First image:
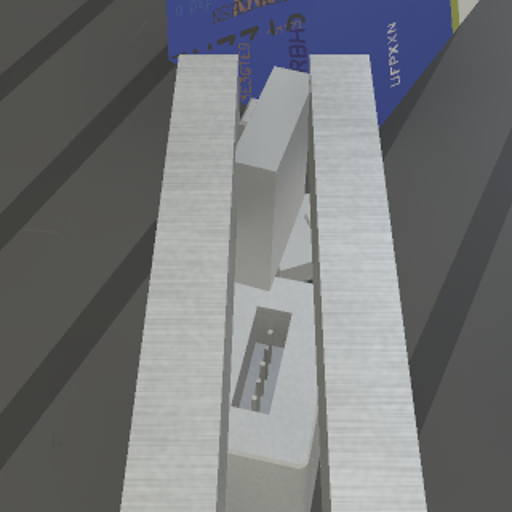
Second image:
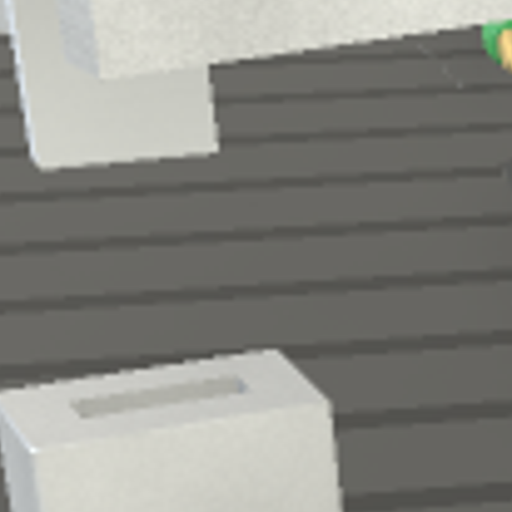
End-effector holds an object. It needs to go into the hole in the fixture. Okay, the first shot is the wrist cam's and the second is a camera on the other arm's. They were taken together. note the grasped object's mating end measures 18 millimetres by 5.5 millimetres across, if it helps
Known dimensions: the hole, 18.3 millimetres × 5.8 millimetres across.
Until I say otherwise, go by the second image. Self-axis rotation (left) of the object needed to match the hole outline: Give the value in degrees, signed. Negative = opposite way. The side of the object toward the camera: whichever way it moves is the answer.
-5
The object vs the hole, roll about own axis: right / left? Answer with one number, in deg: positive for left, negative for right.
5
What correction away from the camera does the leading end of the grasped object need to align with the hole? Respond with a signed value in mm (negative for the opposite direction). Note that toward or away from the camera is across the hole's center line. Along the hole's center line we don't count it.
0.0
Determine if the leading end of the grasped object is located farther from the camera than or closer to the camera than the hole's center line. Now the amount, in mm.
0.0 mm
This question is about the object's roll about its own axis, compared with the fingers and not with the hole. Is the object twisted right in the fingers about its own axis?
No
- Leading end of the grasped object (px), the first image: [269, 238]
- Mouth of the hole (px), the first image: [262, 357]
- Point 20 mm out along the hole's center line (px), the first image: [267, 269]
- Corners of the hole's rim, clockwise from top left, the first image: [257, 306], [292, 313], [269, 414], [230, 406]
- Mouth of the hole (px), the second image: [160, 396]
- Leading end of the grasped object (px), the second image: [125, 155]
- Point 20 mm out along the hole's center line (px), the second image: [134, 216]
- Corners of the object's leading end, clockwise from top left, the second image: [31, 157], [208, 140], [218, 153], [39, 171]
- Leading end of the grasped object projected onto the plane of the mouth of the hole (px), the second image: [160, 396]
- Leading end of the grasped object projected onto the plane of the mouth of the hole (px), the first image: [263, 357]
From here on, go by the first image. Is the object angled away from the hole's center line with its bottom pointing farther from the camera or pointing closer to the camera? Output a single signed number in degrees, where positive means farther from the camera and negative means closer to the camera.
0
